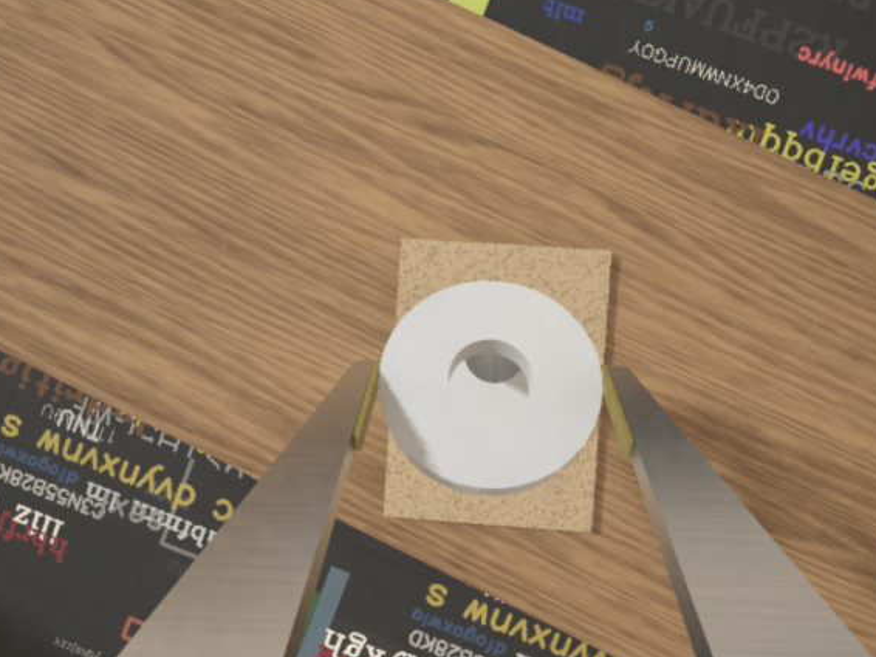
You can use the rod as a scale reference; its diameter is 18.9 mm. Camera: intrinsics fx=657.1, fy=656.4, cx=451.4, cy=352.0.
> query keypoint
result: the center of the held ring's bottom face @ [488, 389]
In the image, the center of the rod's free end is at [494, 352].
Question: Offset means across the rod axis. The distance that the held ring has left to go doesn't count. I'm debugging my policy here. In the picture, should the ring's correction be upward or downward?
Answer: Upward
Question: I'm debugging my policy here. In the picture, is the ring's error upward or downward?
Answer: Downward
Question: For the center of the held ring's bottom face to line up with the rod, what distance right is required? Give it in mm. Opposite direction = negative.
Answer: 2.1
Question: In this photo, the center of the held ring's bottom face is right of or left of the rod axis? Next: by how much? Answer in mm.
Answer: 2.1 mm left
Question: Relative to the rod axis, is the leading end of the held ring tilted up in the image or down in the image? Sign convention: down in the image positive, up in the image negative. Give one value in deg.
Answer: 26
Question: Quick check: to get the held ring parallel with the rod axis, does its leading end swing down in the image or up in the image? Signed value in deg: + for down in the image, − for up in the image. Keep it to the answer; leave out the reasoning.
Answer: -26
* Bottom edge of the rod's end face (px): [494, 383]
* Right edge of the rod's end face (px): [525, 352]
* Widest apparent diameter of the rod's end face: 62 px
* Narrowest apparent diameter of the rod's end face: 61 px
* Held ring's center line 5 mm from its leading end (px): [489, 381]
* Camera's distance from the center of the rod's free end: 20.2 cm
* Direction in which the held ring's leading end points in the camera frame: [0.00, 0.41, 0.91]
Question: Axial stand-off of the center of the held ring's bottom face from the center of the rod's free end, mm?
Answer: Can't tell exactly from nearly end-on: roughly 37 to 58 mm. A look from the side would help.
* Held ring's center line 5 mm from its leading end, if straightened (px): [488, 391]
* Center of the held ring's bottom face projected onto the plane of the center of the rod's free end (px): [487, 379]
